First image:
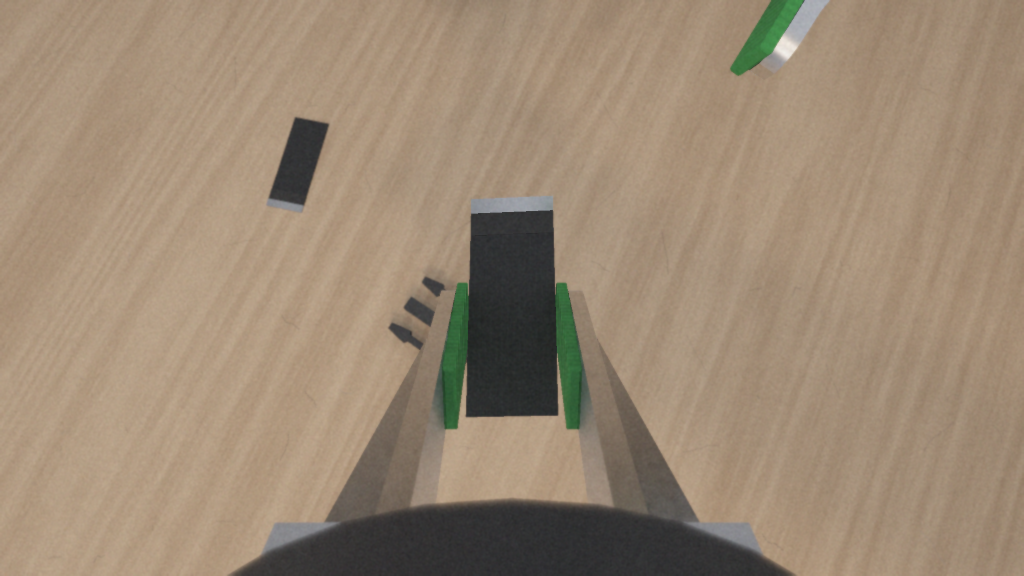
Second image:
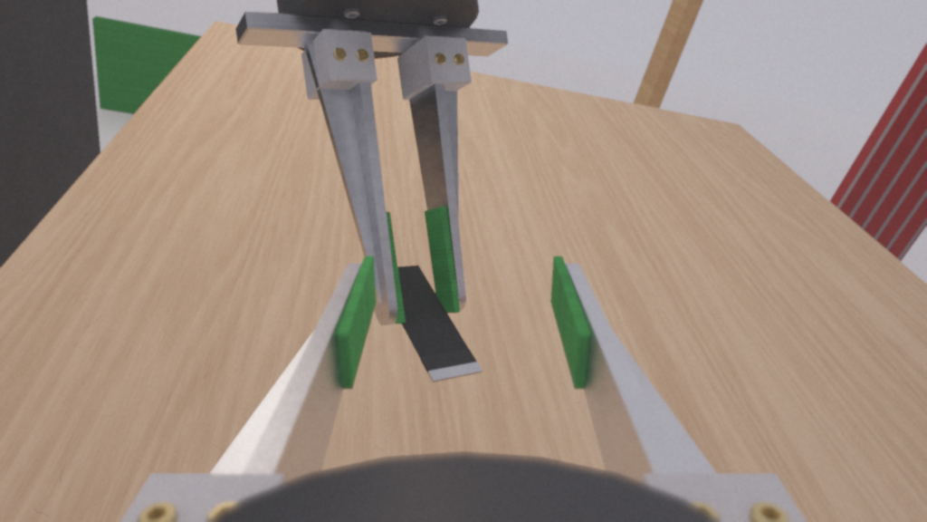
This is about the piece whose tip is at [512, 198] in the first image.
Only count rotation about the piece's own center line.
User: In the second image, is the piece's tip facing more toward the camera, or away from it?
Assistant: Toward
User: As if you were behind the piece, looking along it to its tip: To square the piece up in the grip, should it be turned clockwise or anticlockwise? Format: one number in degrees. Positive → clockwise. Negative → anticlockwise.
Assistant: 5
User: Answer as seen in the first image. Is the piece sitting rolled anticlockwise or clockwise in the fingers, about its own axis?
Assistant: Anticlockwise
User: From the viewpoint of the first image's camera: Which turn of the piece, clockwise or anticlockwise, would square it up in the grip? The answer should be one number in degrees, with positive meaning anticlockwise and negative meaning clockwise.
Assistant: -5
